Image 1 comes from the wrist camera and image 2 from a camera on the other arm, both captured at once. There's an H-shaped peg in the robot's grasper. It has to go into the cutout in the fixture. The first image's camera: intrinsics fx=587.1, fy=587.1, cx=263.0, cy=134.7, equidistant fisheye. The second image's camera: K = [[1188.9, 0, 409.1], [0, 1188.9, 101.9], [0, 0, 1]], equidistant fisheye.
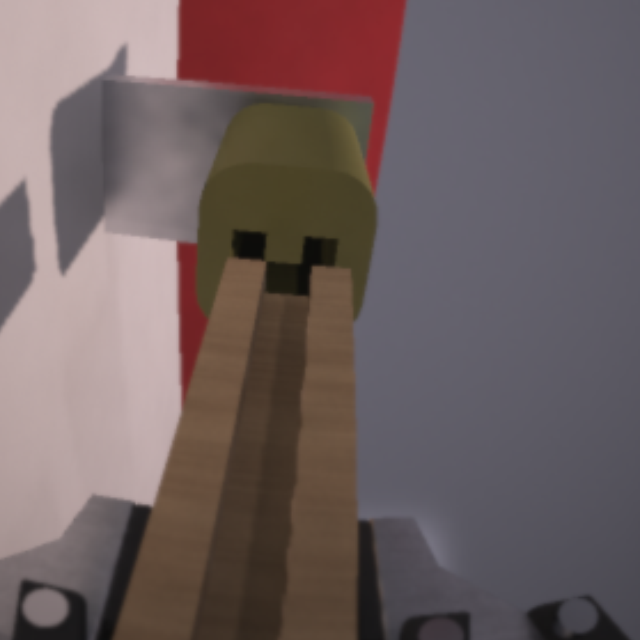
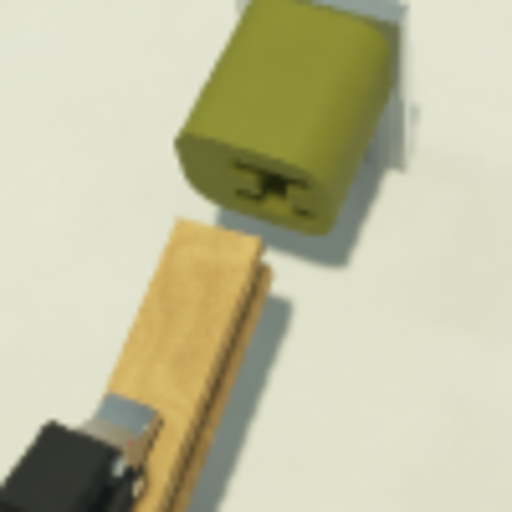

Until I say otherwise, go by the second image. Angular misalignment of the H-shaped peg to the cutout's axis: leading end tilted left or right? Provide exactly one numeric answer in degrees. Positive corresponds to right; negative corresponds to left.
-3

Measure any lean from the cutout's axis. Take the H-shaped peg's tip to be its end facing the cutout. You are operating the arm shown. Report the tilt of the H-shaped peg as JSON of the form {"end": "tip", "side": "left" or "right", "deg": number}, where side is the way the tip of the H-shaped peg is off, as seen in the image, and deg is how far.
{"end": "tip", "side": "left", "deg": 3}

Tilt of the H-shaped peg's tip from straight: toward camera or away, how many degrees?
Toward, 2°

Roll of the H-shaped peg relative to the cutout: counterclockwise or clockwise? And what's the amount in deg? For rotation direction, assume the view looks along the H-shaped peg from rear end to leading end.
1 degree counterclockwise
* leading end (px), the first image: (285, 312)
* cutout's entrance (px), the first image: (280, 279)
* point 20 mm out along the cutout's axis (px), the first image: (277, 333)
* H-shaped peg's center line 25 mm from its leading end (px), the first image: (273, 406)
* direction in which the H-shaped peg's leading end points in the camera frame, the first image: [0.10, -0.35, 0.93]
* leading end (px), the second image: (227, 246)
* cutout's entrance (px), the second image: (272, 192)
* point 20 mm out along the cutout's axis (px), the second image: (242, 257)
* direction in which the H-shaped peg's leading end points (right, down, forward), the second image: [0.29, -0.82, 0.49]
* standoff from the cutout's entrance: 18.9 mm
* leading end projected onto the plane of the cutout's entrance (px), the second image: (256, 186)
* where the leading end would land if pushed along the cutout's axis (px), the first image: (287, 262)

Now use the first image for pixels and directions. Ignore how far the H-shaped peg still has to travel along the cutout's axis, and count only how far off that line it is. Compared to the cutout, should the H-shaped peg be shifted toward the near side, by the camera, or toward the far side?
Toward the far side, 4.5 mm.

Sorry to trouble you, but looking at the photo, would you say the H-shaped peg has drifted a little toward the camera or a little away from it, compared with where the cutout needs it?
toward
